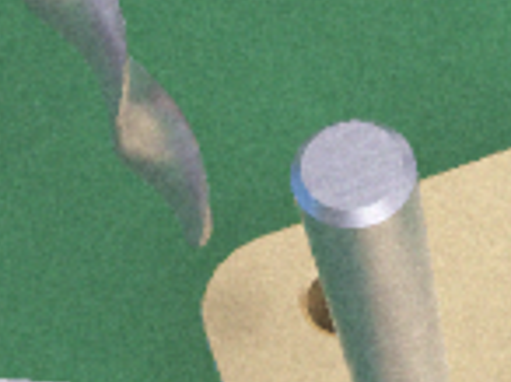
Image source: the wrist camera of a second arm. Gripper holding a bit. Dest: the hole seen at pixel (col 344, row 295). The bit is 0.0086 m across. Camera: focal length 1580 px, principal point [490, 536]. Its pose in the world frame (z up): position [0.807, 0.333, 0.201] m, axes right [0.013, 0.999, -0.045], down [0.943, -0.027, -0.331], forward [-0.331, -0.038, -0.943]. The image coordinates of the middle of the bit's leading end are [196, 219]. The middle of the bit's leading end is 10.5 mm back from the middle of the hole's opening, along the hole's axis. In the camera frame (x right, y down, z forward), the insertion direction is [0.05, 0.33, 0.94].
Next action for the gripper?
Swing the bit's top 6 degrees right and 13 degrees toward the camera, pivoting on its bottom. Shift the bit 13 mm right and 9 mm toward the camera. Then push it straight in.
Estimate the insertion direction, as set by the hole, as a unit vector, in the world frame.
[0.00, 0.00, -1.00]
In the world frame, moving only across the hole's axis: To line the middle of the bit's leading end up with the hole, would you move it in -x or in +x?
+x
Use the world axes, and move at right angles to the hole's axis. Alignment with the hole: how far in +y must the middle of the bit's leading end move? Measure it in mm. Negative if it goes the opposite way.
+15
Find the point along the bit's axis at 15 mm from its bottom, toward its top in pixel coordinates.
[143, 124]
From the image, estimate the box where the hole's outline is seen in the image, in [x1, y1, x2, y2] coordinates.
[305, 260, 383, 331]
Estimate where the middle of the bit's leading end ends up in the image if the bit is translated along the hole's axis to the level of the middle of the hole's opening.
[215, 265]
